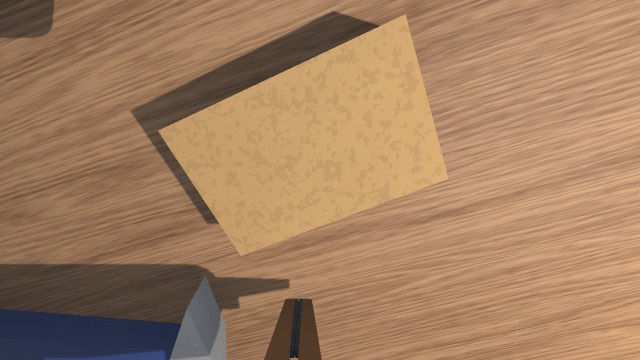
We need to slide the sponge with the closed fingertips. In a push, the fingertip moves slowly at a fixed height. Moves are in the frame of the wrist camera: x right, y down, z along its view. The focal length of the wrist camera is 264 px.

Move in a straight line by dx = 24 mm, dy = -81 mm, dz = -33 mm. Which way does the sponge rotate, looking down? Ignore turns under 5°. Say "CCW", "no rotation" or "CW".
CCW

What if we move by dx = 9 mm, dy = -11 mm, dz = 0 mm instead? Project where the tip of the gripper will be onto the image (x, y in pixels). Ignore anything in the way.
(314, 281)

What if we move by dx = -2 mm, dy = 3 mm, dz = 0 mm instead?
(295, 307)
